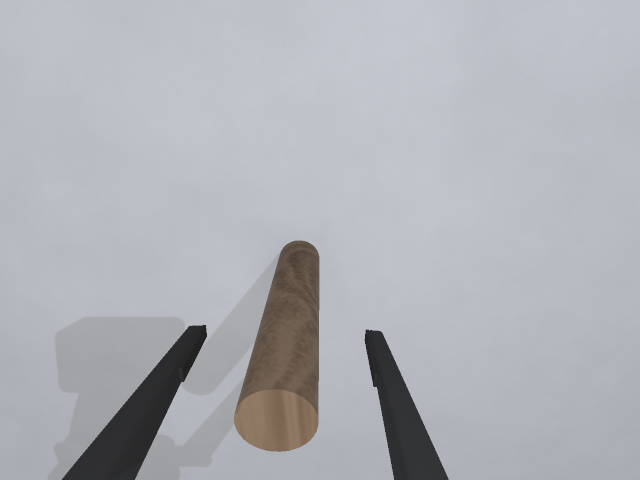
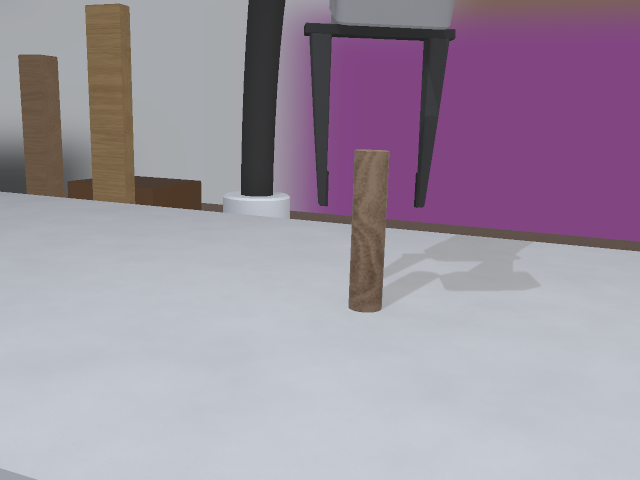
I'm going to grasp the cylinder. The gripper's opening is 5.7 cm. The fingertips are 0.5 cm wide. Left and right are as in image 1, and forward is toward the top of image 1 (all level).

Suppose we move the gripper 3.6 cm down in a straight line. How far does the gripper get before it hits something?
All the way
